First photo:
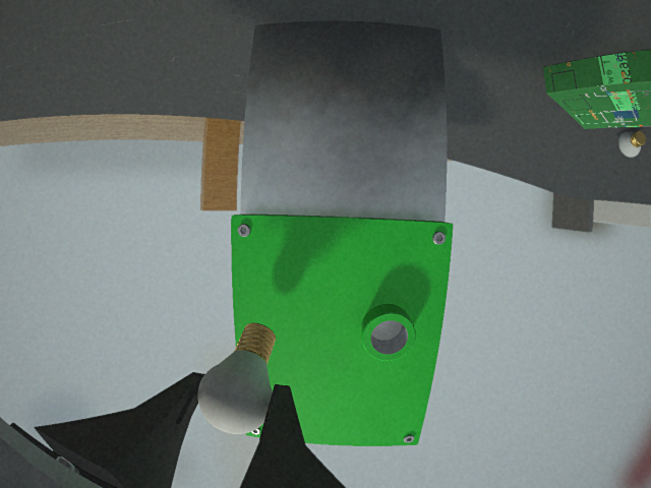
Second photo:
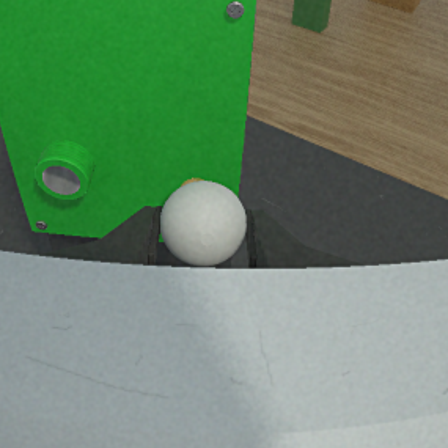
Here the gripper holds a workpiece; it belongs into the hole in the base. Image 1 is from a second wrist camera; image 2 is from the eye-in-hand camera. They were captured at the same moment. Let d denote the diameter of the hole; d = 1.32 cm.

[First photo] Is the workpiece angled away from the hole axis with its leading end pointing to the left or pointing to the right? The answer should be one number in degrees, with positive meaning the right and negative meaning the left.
+2
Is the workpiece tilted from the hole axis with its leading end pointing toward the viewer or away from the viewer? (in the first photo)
Toward
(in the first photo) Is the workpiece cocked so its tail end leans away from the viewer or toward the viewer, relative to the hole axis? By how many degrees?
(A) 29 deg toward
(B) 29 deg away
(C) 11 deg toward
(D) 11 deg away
B
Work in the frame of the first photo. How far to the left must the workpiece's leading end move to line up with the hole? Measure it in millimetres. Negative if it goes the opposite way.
-44.6
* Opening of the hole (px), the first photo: x=389, y=337
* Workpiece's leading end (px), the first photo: x=260, y=332
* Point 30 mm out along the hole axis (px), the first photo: x=403, y=384
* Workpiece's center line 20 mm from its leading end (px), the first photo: x=241, y=381
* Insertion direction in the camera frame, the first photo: [0.05, -0.12, 0.99]
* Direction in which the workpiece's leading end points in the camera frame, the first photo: [0.16, -0.58, 0.80]
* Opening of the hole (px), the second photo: x=61, y=180
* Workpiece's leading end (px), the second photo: x=196, y=195
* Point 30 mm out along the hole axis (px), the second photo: x=36, y=250
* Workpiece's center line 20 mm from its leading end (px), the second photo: x=201, y=216
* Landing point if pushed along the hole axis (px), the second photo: x=196, y=189
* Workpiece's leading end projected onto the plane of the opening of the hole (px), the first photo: x=262, y=329
